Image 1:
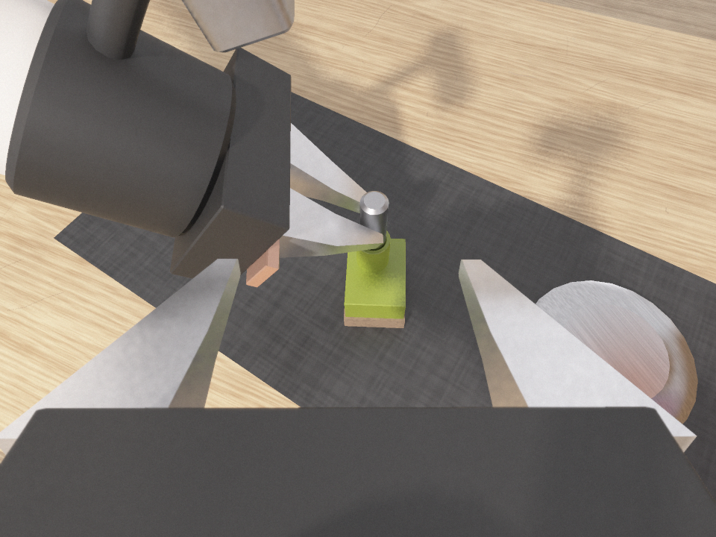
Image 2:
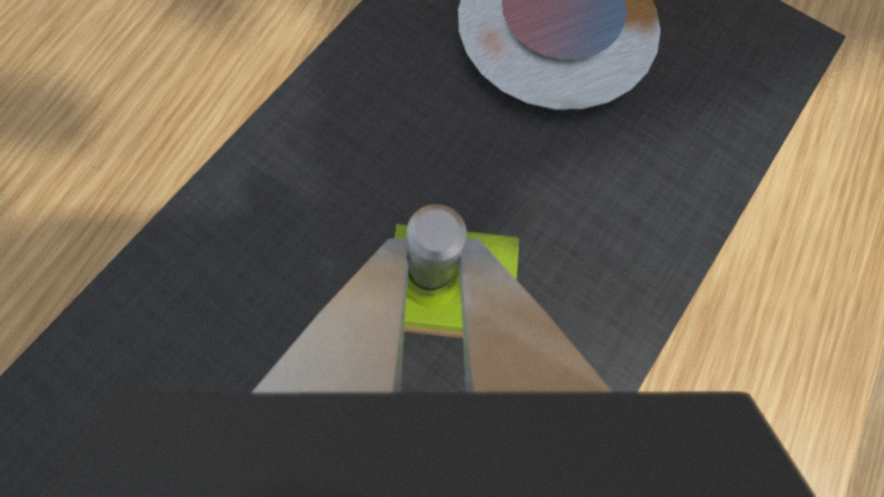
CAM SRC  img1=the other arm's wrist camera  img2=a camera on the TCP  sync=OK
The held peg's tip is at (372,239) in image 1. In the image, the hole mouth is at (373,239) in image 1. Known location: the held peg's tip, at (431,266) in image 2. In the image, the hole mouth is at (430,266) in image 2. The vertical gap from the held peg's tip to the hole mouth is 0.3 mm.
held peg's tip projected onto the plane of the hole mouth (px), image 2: (431,267)
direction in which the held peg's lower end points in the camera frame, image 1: [0.01, 0.44, 0.90]
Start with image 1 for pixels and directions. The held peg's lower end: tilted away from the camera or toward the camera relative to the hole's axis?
away
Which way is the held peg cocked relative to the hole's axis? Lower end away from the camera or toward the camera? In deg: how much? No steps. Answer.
away, 2°
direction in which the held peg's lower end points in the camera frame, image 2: [-0.05, 0.27, 0.96]
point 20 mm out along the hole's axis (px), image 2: (429,250)
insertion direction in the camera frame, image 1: [0.02, 0.47, 0.88]
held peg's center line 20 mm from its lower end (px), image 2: (434,251)
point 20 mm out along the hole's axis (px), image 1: (373,219)
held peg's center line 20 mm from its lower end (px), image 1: (373,221)
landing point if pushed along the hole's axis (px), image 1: (372,239)
